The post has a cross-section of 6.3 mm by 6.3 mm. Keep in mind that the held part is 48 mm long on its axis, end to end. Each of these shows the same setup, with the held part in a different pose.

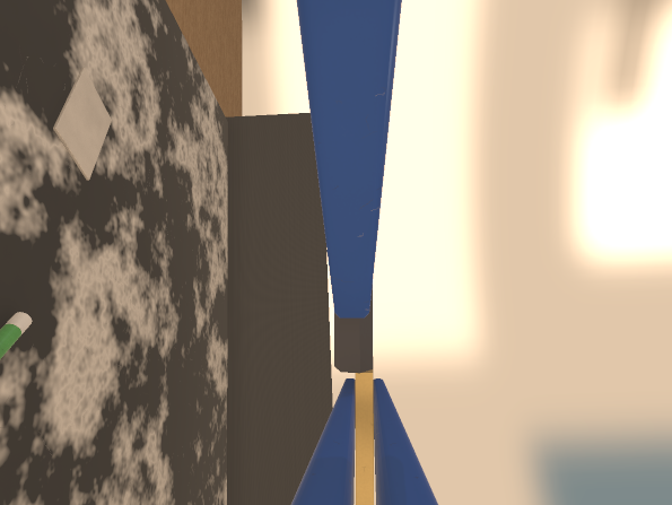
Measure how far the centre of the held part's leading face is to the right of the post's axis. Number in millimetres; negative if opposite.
-3.8

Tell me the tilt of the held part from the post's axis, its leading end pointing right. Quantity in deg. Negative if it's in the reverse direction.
0

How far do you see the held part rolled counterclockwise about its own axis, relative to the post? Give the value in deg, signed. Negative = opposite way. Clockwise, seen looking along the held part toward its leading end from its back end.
-10

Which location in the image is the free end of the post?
[364, 370]

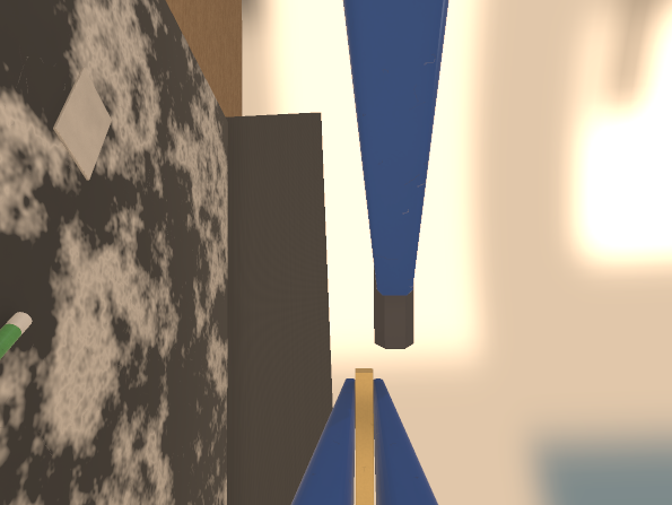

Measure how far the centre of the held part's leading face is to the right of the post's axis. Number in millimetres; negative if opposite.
+10.6

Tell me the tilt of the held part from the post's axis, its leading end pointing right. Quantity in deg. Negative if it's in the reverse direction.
0

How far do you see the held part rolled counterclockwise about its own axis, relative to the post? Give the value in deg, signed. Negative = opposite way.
0

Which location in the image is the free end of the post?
[364, 370]

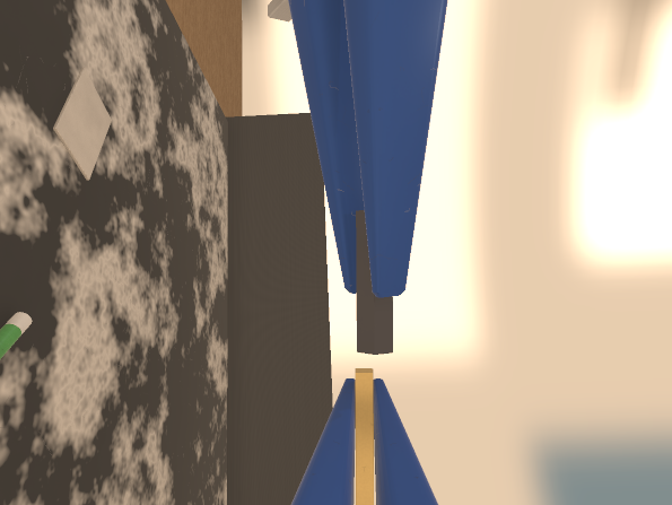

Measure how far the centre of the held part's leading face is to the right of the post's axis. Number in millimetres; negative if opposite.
+3.9

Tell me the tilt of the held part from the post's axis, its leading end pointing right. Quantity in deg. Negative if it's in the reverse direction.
0

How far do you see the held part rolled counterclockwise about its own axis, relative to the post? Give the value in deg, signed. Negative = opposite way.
+26

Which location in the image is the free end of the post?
[364, 370]

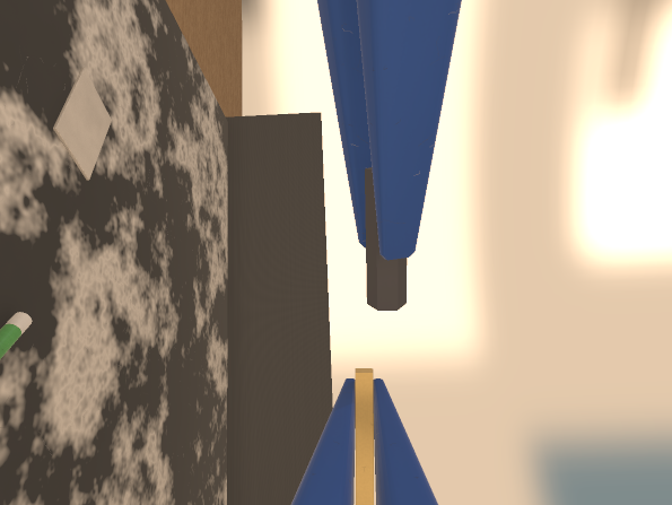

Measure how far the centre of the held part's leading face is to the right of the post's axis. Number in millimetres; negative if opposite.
+8.1

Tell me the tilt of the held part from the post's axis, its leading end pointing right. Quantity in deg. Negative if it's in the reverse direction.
0

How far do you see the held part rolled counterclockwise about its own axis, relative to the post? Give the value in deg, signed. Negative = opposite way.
0

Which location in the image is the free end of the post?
[364, 370]

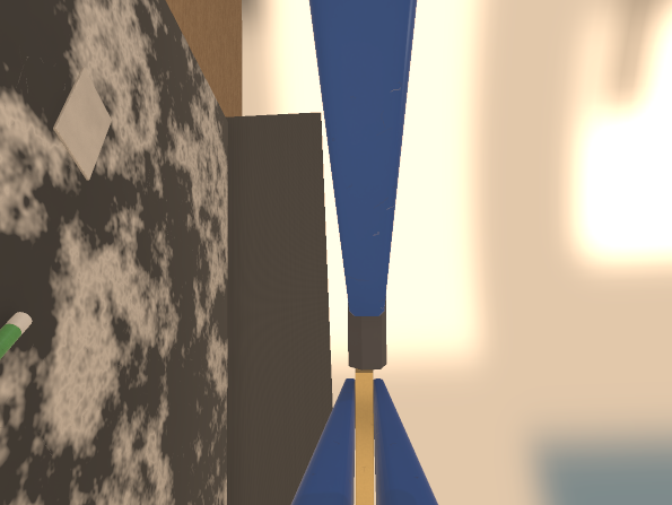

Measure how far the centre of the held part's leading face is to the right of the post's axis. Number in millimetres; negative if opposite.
+1.2

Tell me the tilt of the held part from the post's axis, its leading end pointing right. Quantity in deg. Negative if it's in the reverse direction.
0

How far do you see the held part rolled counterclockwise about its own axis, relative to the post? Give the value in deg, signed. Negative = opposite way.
+13

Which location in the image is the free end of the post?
[364, 370]

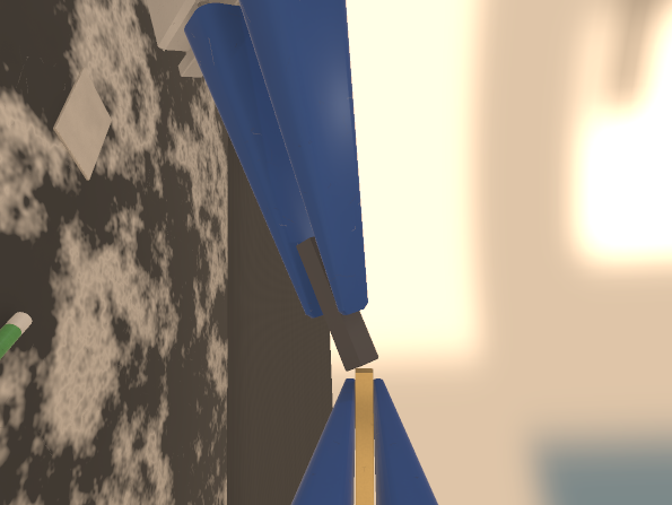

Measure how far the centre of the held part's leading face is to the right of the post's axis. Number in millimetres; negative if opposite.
-0.5

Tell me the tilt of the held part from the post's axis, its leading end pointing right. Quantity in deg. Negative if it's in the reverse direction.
+22

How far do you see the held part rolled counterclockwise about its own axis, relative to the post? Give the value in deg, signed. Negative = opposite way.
+29

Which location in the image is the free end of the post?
[364, 370]

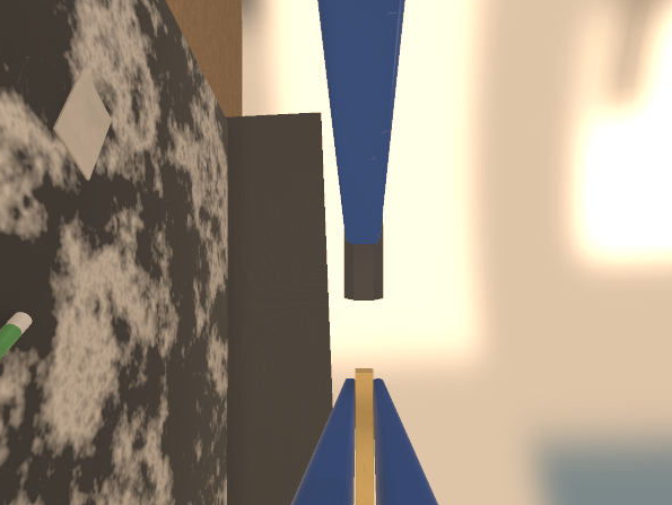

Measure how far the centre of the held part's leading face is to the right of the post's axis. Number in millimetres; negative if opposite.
0.0

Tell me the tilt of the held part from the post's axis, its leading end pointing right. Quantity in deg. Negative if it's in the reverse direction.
0

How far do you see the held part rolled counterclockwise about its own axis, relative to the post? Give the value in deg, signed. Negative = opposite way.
0

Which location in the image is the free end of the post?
[364, 370]

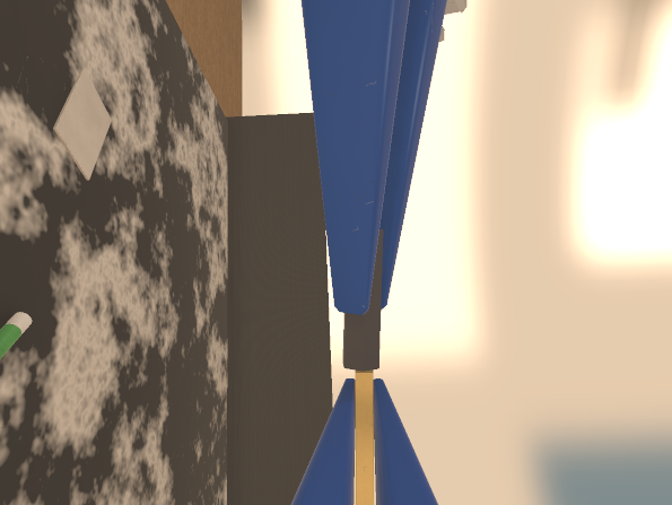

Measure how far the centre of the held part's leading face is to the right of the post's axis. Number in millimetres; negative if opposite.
-1.3

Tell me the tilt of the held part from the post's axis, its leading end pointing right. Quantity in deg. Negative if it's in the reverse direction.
-2

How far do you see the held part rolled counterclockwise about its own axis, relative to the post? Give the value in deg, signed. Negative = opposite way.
-24

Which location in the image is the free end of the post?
[364, 370]
